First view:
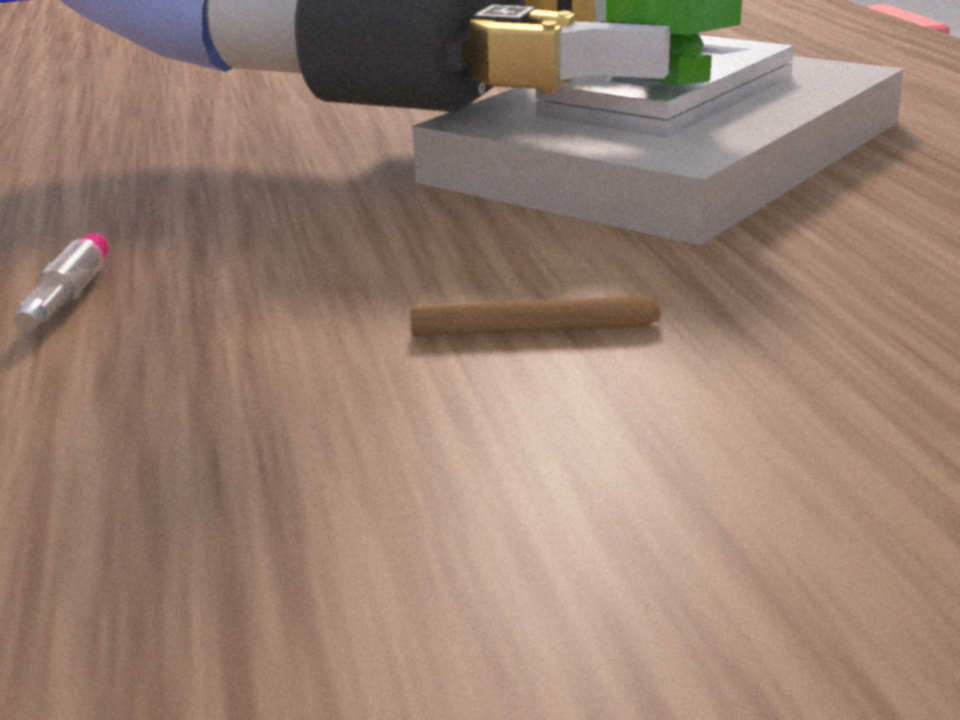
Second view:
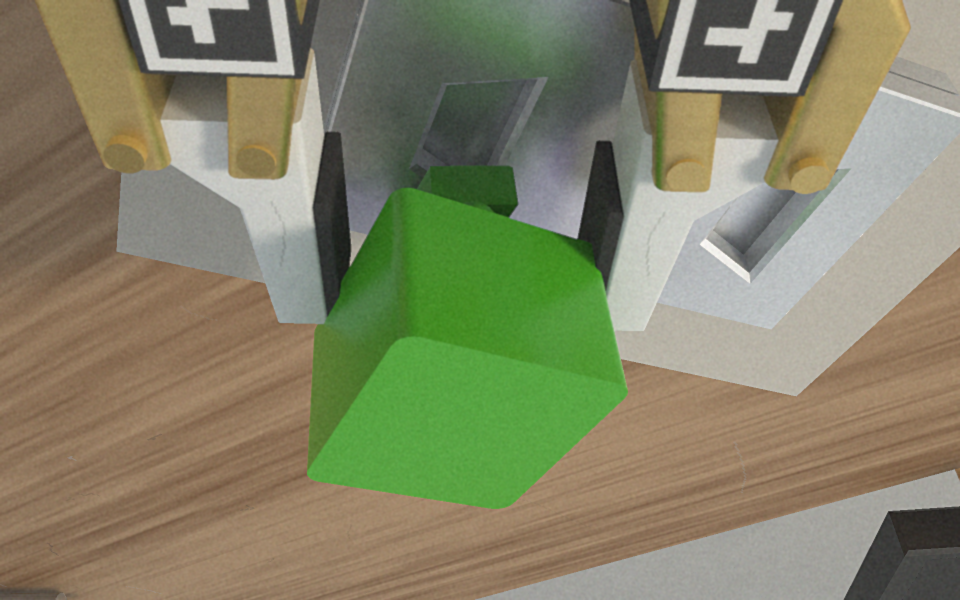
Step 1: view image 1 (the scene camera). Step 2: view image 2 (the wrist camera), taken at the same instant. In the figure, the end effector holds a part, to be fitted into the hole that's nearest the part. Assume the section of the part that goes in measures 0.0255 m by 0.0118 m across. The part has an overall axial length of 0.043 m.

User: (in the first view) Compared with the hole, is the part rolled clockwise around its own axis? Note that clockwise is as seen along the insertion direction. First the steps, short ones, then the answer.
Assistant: Across its tip, its midline runs from (643, 75) to (697, 84)
Matched to the hole, that would run from (640, 76) to (700, 83)
So it's rolled about 7° clockwise
Final answer: yes

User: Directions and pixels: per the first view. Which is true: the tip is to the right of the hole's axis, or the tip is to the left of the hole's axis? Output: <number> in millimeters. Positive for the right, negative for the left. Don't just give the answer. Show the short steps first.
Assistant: Tip at (669, 79), hole at (636, 79)
Gap along the axis ≈ 1.3 mm
Pushed straight in, it lands at (669, 83)
Its miss has a component of 33.8 px to the right
Scale that way ≈ 2.92 px/mm
Offset = 33.8 / 2.92 = 11.6 mm
Final answer: 11.6

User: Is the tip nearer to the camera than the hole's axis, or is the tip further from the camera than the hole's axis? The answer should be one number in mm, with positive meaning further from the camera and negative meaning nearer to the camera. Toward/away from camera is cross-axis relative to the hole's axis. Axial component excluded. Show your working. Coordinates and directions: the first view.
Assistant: The first view: tip at (669, 79), hole at (636, 79)
The second view: tip at (443, 207), hole at (468, 140)
Let g be the gap along the axis, d the offset away from the first view's camera, and s the offset to the right in the first view
s ≈ 11.6 mm
In the first view it looks -0.4 mm out along the axis: 0.97 g + 0.24 d = -0.4
In the second view it looks -4.3 mm across the axis (right is positive): 0.98 d + 0.2 s = -4.3
Solving: g = 1.3 mm, d = -6.8 mm
Final answer: -6.8

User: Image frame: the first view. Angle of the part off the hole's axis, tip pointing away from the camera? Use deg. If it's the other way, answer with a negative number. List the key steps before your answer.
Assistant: Tip at (669, 79)
20 mm back along its center line: (673, 20)
If it were straight, that would be at (671, 20)
The difference has a component of 0.7 px further from the camera
At about 0.61 px/mm, that's 0.7 / 0.61 = 1.1 mm
Its back end leans asin(1.1 / 20) = 3° that way, so its tip points nearer to the camera
Final answer: -3

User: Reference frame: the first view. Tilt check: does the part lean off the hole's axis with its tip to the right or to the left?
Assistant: left

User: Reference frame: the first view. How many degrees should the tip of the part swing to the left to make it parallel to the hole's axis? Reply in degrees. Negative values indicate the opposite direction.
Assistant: -2

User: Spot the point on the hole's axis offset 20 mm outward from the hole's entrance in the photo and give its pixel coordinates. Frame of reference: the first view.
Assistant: (636, 21)

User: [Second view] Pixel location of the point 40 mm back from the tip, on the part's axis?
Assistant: (459, 416)

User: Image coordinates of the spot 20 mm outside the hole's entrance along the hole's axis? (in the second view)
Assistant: (470, 232)

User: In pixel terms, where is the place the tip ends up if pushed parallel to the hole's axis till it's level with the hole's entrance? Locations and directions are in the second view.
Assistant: (443, 202)

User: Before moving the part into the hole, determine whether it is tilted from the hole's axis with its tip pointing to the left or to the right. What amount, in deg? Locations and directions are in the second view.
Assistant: left, 4 deg

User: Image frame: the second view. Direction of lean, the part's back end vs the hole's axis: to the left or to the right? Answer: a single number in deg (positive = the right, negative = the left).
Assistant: 4
